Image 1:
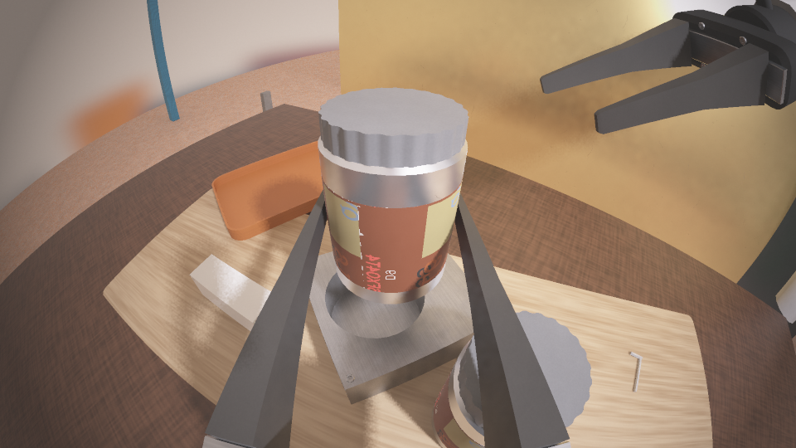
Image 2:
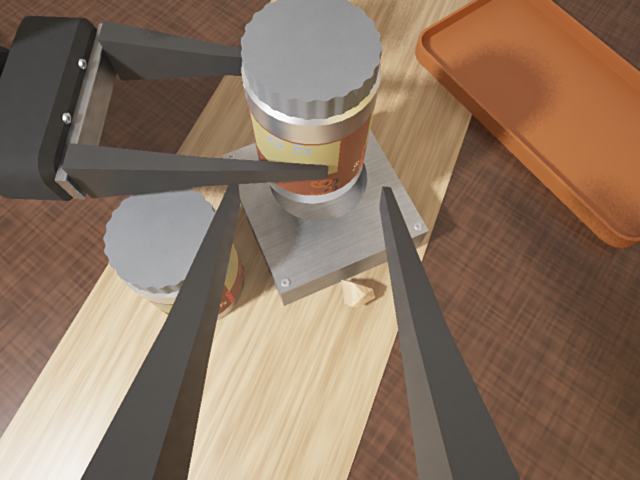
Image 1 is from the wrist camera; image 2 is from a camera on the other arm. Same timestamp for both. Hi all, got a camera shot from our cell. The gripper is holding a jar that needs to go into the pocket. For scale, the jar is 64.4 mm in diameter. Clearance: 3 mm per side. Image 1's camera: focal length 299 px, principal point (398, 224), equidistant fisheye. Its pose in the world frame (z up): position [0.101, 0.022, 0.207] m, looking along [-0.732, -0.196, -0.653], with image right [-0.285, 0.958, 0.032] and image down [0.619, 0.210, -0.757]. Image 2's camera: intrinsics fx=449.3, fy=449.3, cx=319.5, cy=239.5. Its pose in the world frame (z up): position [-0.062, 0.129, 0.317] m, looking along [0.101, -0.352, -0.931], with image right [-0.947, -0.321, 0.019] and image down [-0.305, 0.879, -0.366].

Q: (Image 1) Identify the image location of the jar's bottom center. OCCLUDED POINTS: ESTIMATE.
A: (390, 260)

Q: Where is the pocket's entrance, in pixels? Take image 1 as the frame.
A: (374, 294)

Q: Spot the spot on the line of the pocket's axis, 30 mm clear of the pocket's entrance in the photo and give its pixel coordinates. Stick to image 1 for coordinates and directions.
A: (373, 266)

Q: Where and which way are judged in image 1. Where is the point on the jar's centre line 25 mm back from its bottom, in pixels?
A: (390, 229)

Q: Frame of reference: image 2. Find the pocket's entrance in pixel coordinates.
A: (318, 176)

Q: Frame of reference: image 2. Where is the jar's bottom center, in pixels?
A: (311, 158)

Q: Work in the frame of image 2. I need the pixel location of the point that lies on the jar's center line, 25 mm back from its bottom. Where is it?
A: (311, 134)

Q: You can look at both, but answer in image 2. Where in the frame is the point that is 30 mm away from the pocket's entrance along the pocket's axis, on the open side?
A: (318, 153)

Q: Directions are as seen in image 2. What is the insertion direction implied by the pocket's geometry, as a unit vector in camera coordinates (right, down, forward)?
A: [-0.02, 0.37, 0.93]

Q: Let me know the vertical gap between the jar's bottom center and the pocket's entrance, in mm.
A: 40.2

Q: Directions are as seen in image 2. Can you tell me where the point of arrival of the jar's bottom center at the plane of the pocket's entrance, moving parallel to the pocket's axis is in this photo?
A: (311, 188)

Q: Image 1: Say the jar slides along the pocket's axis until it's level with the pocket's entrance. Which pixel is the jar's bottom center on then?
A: (389, 299)

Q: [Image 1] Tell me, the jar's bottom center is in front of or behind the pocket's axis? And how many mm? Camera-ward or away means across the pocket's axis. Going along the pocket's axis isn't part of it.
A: 4.9 mm in front

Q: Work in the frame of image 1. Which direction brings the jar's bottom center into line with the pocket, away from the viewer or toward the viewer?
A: away

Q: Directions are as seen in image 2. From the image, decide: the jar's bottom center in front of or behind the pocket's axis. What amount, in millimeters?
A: 10.2 mm in front

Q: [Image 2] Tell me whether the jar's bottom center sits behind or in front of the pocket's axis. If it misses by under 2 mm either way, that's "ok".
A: in front
